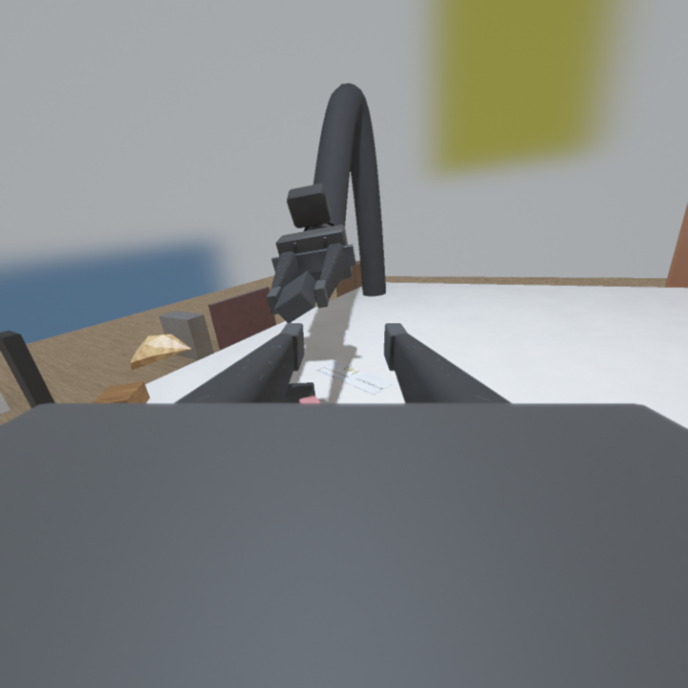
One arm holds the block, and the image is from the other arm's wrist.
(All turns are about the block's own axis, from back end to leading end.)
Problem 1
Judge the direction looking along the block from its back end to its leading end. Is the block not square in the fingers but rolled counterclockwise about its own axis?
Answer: no

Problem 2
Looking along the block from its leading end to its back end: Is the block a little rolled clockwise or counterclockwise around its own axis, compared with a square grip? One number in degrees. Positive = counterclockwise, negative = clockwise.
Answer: 25
